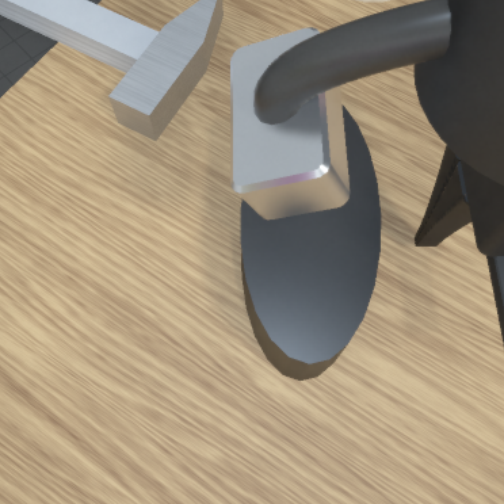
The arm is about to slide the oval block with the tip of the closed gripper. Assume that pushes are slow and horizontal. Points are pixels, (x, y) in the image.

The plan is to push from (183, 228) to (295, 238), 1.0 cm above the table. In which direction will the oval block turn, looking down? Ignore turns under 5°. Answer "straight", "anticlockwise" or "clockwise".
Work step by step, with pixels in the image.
In the image, it goes mostly right.
The center of mass is at (306, 230). Projected to the push's height, it's at (304, 239).
The push's line passes through the center of mass.
Pushing right, through the center of mass, slides it with almost no turn.
Answer: straight
